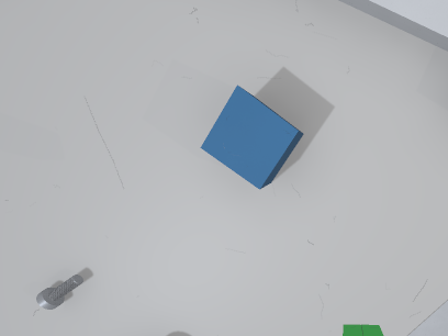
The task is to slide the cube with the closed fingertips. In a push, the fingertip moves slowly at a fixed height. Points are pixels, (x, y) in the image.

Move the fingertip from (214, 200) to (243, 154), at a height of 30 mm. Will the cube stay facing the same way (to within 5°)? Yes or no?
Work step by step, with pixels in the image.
In the image, it goes mostly up.
The center of mass is at (256, 140). Projected to the push's height, it's at (252, 139).
The push's line passes through the center of mass.
Pushing up, through the center of mass, slides it with almost no turn.
Answer: Yes
